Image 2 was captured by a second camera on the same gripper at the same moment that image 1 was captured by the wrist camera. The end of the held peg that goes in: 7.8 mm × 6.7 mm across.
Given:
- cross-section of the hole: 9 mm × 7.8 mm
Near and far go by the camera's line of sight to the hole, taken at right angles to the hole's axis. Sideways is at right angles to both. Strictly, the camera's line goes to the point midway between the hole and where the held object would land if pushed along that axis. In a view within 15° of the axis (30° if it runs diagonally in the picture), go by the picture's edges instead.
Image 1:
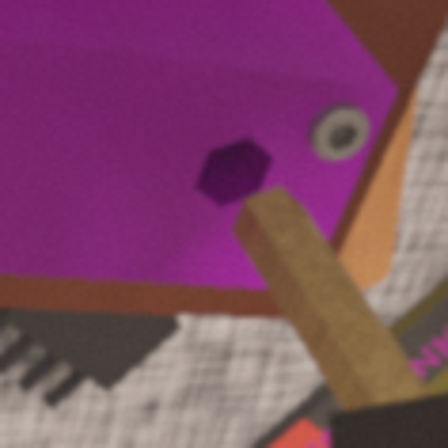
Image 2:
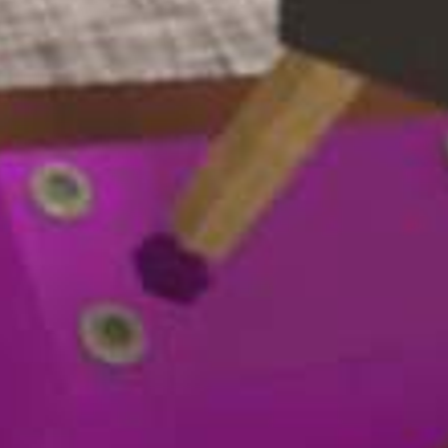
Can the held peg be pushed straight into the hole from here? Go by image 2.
Yes. It's lined up and straight, so push it straight in.
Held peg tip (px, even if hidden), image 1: [264, 214]
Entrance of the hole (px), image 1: [234, 172]
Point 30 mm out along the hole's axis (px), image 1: [353, 354]
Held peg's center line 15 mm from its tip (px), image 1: [324, 305]
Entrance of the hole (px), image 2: [171, 268]
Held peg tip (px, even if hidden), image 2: [203, 228]
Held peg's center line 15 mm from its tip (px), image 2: [269, 140]
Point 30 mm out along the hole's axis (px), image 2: [301, 92]
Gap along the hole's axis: 8 mm
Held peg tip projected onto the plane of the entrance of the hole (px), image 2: [172, 270]
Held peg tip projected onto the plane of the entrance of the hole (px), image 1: [235, 170]
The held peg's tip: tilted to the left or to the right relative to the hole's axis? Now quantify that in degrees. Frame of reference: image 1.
0 deg
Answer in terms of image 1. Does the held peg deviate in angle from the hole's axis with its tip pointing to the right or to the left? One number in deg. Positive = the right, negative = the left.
0
